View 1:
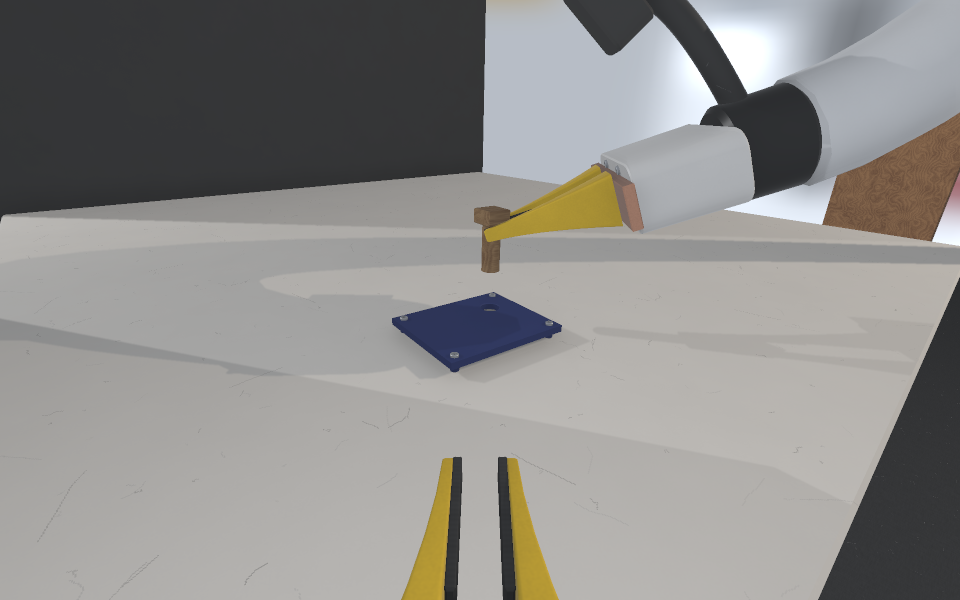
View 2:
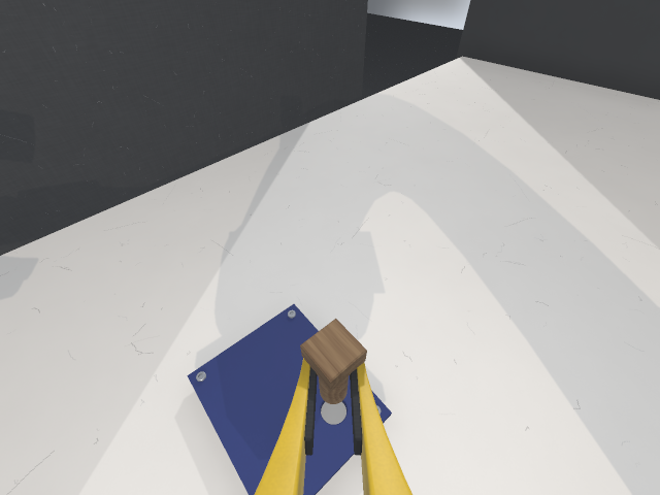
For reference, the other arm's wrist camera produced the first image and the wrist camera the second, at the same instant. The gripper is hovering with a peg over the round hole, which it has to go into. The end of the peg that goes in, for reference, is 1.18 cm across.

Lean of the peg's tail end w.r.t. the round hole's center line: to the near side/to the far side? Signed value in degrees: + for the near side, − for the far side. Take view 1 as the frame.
0
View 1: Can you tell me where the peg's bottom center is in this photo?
[490, 270]
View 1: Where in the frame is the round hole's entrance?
[489, 306]
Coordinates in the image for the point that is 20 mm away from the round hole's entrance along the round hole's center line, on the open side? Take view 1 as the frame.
[490, 278]
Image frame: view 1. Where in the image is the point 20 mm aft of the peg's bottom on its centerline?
[491, 240]
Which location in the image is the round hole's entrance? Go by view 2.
[333, 409]
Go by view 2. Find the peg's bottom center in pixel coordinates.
[333, 389]
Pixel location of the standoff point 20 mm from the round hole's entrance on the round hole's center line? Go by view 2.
[333, 395]
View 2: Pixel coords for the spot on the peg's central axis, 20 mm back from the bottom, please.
[333, 370]
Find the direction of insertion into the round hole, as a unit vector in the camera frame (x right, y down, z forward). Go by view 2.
[0.00, 0.69, 0.72]
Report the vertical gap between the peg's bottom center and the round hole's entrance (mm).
26.0
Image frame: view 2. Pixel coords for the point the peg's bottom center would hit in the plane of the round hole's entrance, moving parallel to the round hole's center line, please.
[333, 408]
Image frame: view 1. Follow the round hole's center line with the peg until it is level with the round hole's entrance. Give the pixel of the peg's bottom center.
[489, 307]
